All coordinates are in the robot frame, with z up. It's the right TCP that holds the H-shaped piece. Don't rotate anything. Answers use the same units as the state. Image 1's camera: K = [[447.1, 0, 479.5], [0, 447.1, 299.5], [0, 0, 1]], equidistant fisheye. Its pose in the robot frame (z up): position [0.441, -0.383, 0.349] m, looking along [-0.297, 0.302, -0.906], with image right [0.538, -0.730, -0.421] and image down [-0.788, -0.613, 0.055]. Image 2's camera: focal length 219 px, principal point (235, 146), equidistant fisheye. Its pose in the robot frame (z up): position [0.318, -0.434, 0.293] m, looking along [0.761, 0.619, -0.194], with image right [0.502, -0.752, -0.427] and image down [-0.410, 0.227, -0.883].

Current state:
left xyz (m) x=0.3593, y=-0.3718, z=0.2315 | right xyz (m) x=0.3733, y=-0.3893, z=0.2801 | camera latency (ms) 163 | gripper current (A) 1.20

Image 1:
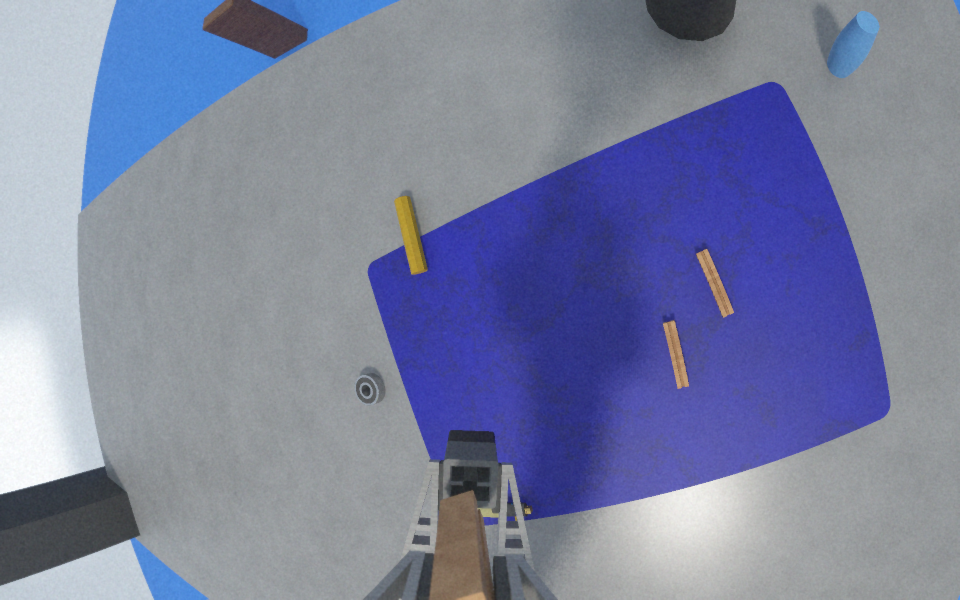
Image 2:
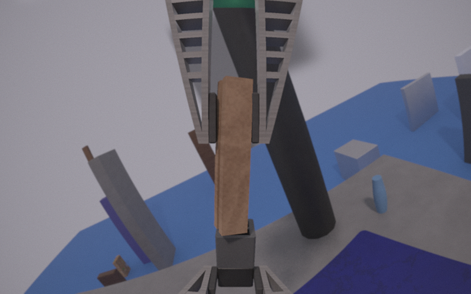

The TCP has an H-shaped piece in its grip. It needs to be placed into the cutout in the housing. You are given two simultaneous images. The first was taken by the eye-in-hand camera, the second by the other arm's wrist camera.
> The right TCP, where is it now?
x=0.3733, y=-0.3893, z=0.2801
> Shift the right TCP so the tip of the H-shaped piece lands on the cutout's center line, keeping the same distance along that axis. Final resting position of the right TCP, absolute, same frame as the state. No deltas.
x=0.3794, y=-0.3871, z=0.2790
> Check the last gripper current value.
1.20 A
